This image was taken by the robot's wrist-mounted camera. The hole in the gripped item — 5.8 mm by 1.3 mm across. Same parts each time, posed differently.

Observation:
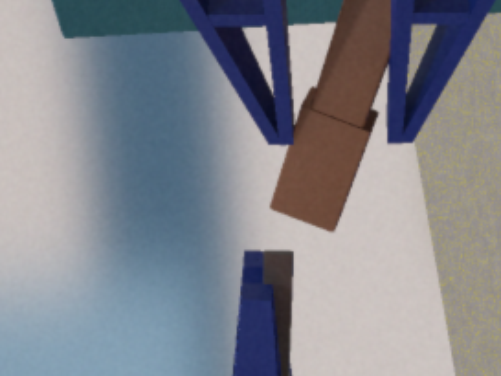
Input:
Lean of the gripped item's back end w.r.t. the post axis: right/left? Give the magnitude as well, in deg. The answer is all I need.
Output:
Right, 13°
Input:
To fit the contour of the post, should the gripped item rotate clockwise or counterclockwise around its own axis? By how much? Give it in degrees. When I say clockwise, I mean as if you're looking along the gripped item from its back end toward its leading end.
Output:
Counterclockwise, 17°
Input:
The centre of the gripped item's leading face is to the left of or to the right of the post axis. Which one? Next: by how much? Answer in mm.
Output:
Right, 4.4 mm
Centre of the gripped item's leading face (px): (306, 210)
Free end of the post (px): (278, 251)
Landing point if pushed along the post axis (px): (303, 252)
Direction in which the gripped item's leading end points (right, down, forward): [-0.29, 0.75, 0.59]

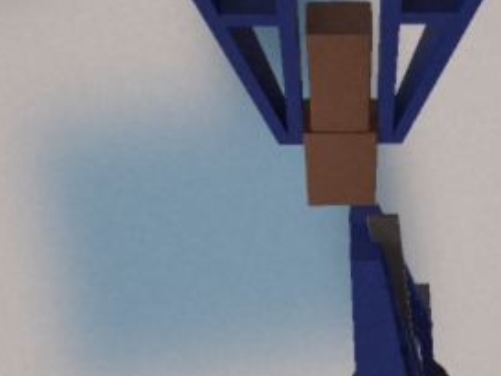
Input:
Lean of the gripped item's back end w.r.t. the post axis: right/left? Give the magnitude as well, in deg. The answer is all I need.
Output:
Right, 6°
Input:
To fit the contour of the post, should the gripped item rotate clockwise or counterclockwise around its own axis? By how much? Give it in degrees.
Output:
0°
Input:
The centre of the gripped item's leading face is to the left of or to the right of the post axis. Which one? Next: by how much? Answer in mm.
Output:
Left, 6.0 mm
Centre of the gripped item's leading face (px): (341, 189)
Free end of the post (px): (382, 215)
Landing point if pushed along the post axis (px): (342, 194)
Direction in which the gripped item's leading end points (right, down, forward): [-0.01, 0.52, 0.85]

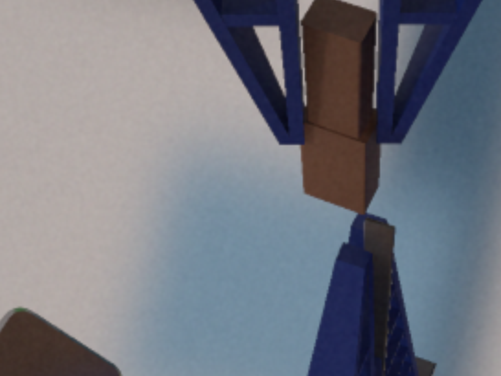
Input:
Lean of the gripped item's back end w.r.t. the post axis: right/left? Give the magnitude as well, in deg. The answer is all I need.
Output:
0°
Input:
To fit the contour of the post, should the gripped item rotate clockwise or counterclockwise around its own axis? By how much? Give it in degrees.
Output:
Counterclockwise, 2°
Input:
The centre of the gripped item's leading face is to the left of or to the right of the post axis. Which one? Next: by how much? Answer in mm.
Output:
Left, 6.6 mm
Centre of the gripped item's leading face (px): (341, 189)
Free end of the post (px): (380, 223)
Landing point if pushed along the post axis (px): (341, 190)
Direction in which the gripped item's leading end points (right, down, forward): [-0.01, 0.52, 0.85]

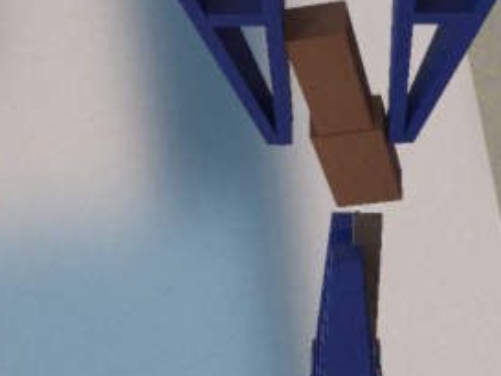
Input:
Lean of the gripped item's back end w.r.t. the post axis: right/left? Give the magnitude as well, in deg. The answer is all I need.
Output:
Left, 11°
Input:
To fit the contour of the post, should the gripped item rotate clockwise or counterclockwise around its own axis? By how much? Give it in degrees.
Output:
0°
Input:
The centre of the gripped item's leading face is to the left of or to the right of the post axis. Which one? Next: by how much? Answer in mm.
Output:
Right, 0.1 mm
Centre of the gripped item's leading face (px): (369, 188)
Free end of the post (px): (367, 214)
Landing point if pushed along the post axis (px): (368, 213)
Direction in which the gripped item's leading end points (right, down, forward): [0.19, 0.51, 0.84]

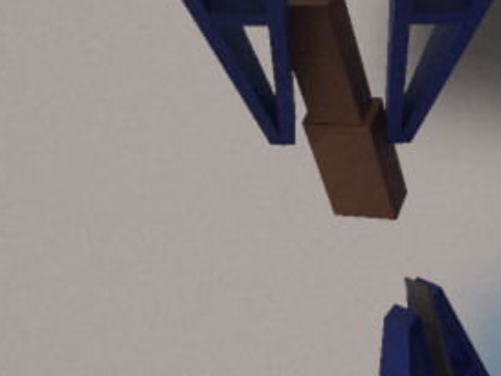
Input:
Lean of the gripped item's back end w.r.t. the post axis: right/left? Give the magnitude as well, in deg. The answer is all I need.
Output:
Left, 1°
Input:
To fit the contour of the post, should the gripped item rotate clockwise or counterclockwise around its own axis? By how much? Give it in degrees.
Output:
Clockwise, 17°
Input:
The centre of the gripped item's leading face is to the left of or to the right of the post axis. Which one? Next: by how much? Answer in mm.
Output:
Left, 4.0 mm
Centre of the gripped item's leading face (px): (371, 204)
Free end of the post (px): (416, 282)
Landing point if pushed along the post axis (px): (390, 271)
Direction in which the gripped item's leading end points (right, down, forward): [0.23, 0.68, 0.69]

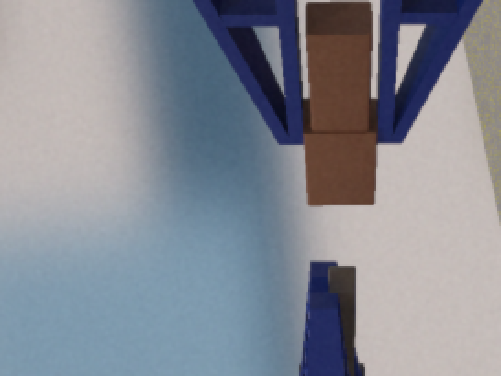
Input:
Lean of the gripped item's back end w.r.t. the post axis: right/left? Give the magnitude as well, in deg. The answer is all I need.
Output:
0°
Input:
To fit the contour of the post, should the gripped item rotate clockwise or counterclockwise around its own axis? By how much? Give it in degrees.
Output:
0°
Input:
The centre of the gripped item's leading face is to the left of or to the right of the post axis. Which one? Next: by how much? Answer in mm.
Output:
0.0 mm
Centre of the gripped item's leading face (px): (341, 189)
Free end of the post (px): (342, 267)
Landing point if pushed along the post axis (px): (342, 267)
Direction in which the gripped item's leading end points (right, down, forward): [-0.01, 0.52, 0.85]

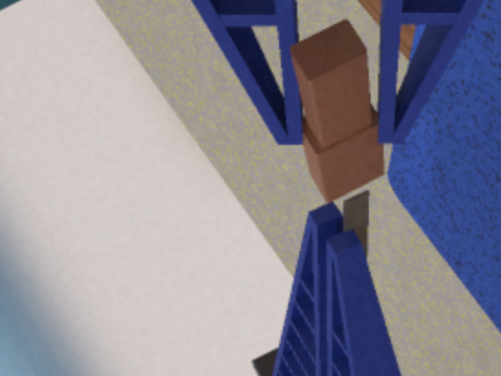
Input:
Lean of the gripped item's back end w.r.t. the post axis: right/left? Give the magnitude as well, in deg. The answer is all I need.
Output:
Left, 3°
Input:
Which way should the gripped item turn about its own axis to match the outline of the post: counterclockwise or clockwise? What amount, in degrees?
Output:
Counterclockwise, 1°
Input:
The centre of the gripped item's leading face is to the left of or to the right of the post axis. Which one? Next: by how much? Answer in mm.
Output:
Left, 1.6 mm
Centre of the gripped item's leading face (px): (347, 173)
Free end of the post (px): (356, 196)
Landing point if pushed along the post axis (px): (347, 213)
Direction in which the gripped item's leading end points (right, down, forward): [0.05, 0.35, 0.94]

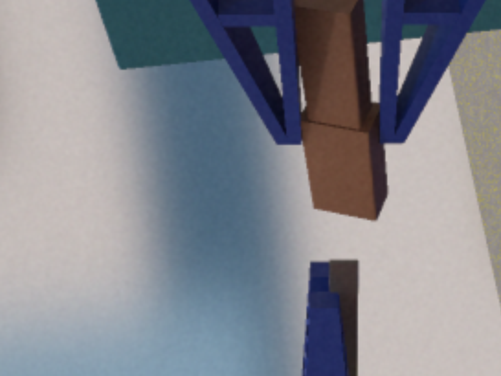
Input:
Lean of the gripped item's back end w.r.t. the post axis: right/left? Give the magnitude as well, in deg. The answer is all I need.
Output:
Left, 5°
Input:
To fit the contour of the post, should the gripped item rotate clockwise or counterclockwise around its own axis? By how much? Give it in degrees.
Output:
Counterclockwise, 20°
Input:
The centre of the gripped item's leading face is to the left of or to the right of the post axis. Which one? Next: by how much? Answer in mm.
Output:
Right, 1.3 mm
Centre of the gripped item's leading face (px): (350, 201)
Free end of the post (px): (343, 260)
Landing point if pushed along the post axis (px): (351, 260)
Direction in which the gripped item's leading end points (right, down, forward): [0.07, 0.65, 0.76]
